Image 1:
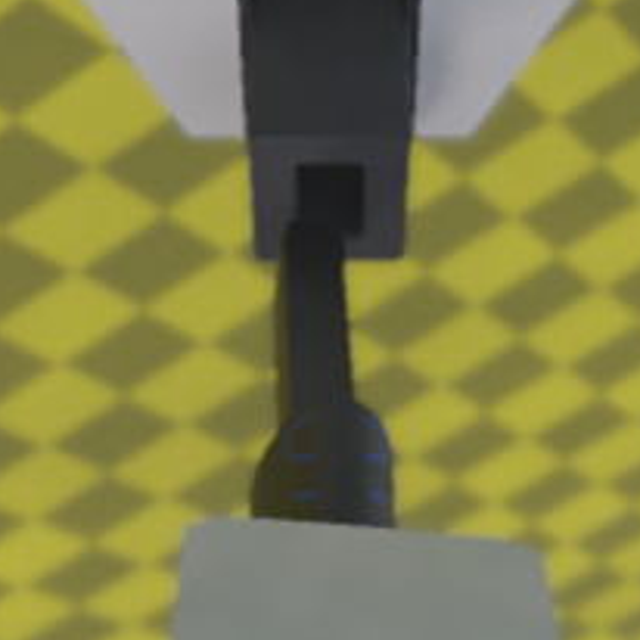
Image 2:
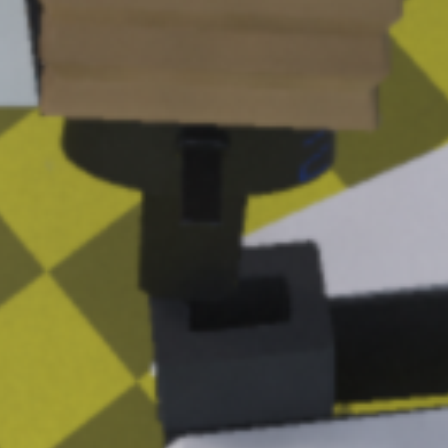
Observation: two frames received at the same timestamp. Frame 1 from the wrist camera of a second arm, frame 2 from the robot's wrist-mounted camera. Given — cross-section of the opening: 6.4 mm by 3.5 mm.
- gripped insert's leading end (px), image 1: [305, 247]
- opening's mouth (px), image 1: [329, 202]
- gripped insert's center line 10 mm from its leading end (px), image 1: [314, 401]
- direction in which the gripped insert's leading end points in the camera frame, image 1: [-0.06, -0.74, 0.67]
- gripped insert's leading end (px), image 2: [185, 284]
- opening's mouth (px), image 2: [238, 302]
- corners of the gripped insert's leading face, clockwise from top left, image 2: [152, 267], [220, 270], [219, 301], [151, 298]
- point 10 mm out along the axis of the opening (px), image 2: [233, 210]
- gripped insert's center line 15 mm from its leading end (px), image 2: [198, 151]
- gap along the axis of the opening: 0.7 mm
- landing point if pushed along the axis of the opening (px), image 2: [186, 290]
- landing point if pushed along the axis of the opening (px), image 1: [305, 236]
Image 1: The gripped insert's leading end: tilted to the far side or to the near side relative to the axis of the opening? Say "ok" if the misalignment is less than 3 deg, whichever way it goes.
far side
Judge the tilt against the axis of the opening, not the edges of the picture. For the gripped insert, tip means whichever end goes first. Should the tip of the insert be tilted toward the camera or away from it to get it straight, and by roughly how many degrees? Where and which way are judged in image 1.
Toward the camera, 5°
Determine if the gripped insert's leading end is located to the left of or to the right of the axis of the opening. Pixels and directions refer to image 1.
left
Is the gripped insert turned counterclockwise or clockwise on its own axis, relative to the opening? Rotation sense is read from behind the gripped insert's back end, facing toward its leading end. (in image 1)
clockwise
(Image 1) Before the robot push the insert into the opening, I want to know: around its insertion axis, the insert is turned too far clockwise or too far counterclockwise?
Too far clockwise
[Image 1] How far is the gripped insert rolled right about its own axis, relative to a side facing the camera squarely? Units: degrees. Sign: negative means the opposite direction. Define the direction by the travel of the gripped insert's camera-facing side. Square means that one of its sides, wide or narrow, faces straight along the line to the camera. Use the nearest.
8
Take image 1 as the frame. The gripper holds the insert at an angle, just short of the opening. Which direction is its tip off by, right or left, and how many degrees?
Left, 3 degrees
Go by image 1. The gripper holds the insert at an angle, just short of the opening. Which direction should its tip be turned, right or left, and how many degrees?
Right, 3 degrees
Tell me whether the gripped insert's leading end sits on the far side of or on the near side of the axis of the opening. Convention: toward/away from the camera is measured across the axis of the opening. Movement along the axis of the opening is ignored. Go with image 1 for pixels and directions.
far side
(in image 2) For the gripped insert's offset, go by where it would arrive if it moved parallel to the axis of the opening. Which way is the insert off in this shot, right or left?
It's off to the left.
